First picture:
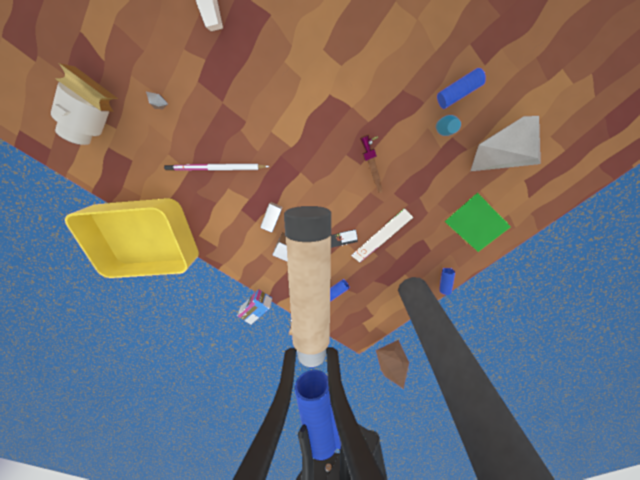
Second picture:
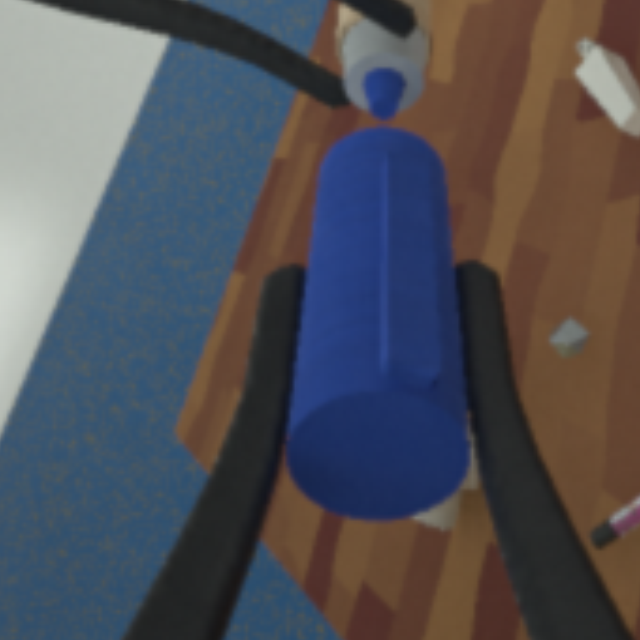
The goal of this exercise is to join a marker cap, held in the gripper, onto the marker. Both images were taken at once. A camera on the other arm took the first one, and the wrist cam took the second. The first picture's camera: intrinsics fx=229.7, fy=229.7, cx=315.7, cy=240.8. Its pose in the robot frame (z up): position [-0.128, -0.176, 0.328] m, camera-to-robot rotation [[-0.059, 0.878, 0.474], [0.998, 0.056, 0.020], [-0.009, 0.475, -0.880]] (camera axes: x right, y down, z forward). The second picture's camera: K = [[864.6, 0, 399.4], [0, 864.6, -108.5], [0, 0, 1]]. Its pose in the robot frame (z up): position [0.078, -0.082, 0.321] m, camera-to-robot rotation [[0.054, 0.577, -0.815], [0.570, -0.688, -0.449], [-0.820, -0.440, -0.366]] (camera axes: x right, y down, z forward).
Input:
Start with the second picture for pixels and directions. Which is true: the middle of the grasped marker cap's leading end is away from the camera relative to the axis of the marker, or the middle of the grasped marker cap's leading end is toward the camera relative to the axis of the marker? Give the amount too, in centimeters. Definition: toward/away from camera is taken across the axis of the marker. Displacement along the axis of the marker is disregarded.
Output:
away, 0.01 cm

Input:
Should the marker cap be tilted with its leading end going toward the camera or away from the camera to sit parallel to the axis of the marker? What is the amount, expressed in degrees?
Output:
toward, 8°

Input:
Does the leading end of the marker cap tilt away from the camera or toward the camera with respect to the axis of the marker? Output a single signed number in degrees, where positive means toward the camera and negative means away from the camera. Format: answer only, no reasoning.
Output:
-8
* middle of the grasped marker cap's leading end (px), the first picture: (312, 384)
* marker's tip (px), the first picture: (311, 364)
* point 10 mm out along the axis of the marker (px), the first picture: (312, 378)
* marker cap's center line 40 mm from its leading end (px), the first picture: (321, 435)
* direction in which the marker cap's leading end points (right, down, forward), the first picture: [-0.12, -0.95, -0.30]
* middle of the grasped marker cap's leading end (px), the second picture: (382, 178)
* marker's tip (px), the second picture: (383, 109)
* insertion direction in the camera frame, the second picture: [-0.01, -0.47, 0.88]
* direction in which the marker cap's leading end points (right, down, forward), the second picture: [-0.01, -0.35, 0.94]
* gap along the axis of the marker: 1.48 cm
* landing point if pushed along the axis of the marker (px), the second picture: (383, 110)
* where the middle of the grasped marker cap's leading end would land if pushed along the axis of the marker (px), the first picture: (311, 364)

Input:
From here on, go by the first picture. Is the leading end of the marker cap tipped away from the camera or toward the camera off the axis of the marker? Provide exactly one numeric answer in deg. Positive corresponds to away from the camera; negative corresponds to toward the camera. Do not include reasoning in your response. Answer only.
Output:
4
